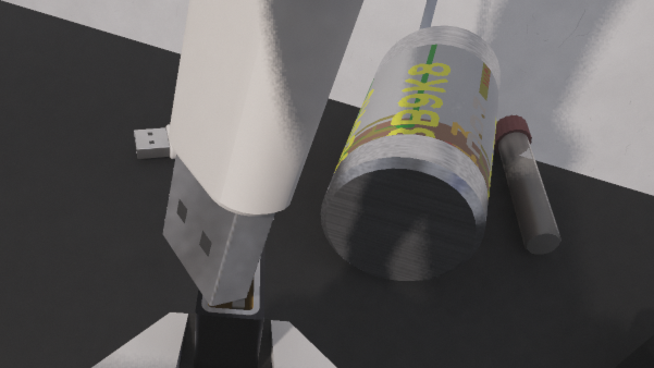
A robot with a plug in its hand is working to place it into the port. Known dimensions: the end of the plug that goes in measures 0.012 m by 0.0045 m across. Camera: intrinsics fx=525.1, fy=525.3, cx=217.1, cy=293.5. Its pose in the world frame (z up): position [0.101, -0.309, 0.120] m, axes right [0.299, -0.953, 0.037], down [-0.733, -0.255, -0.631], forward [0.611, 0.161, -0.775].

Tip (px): (202, 265)
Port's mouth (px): (233, 271)
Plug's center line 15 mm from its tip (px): (233, 141)
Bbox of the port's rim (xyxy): [207, 237, 255, 311]
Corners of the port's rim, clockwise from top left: (215, 237), (255, 240), (253, 311), (207, 307)
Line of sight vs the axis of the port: 49 deg
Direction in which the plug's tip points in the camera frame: [-0.20, 0.70, 0.68]
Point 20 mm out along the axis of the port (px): (246, 104)
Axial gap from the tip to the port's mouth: 3.0 mm
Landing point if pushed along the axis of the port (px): (202, 285)
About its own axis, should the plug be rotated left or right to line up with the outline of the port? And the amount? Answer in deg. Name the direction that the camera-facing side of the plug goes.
33 deg left
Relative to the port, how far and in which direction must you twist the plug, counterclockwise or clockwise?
Twist it 33° clockwise.
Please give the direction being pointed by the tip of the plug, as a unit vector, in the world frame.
[-0.16, 0.13, -0.98]
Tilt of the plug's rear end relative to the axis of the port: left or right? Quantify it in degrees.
10 deg right
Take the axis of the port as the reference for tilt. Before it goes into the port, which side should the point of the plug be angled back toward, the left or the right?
It should be angled back toward the right.
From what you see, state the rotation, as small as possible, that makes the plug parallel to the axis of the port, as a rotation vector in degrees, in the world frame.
[-9, -2, 1]
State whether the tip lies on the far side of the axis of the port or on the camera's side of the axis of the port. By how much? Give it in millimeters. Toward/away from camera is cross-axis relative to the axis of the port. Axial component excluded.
2.7 mm to the camera's side
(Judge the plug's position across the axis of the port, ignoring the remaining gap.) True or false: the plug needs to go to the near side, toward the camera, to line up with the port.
False
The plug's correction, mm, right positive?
3.5 mm
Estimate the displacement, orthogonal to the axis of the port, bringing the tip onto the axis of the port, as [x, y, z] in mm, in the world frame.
[3.5, -2.6, -0.4]
